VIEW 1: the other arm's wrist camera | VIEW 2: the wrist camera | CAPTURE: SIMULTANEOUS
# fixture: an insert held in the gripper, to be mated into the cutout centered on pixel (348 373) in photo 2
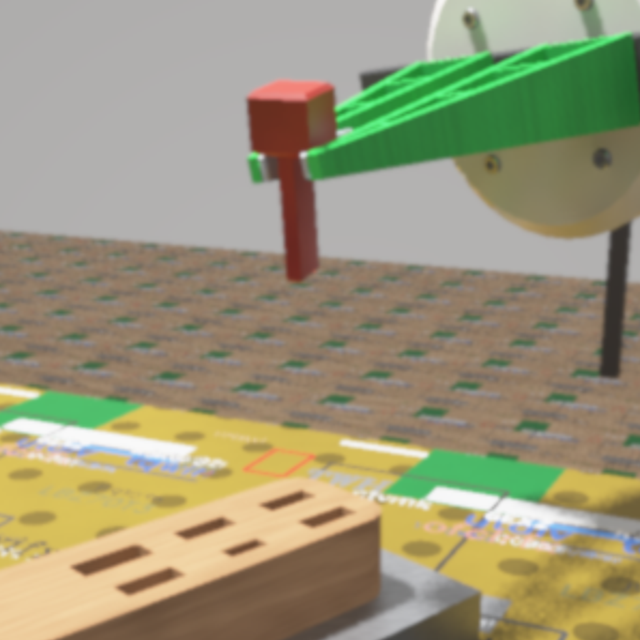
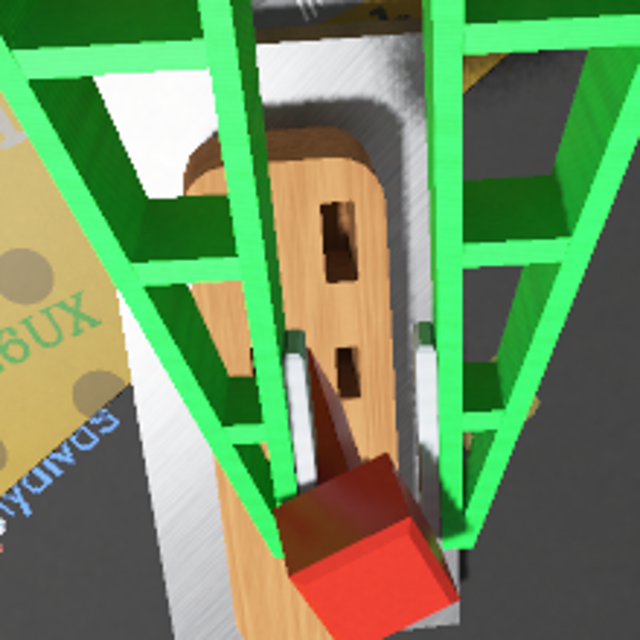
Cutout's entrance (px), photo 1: [244, 546]
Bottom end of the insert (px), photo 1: [303, 275]
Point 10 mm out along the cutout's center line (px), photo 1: [243, 503]
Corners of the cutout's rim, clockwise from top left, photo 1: [220, 550], [256, 537], [268, 543], [232, 556]
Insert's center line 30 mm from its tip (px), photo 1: [294, 135]
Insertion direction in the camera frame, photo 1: [0.00, 0.95, 0.32]
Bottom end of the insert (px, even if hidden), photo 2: [312, 379]
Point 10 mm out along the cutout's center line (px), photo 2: [354, 399]
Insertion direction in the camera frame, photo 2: [-0.13, -0.48, 0.87]
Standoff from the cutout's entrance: 53.4 mm
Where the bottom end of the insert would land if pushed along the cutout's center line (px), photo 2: [287, 240]
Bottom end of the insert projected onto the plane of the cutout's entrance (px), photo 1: [306, 505]
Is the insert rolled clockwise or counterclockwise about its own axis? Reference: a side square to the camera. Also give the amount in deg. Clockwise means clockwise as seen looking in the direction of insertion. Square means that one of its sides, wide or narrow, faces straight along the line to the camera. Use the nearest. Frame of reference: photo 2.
Counterclockwise, 11.9°
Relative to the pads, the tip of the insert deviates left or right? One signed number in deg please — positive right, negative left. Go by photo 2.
-10.8
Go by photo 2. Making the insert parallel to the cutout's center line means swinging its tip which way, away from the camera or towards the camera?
Away
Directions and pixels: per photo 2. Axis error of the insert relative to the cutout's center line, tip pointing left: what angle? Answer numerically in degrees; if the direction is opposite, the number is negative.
3.6
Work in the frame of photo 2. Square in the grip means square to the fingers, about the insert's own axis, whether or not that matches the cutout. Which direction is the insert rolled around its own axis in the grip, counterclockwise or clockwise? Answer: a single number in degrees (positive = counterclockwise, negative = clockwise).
21.4
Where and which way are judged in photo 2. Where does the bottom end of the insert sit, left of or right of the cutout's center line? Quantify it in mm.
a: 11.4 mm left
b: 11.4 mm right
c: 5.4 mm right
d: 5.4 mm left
d
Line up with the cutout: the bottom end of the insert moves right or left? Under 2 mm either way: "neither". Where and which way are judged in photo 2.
Right
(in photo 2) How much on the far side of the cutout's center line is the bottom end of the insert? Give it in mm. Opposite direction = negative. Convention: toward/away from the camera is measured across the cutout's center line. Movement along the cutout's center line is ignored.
-25.9
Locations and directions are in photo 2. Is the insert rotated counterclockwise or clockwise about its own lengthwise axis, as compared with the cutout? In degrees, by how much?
Counterclockwise, 23.0°
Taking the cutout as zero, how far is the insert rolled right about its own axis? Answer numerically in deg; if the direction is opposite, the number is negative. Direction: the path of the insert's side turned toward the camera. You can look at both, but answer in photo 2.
-23.0
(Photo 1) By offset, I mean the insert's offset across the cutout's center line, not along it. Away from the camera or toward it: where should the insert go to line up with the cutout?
Toward it
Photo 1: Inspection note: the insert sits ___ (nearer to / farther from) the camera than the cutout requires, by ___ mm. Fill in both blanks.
Farther from, 22.6 mm
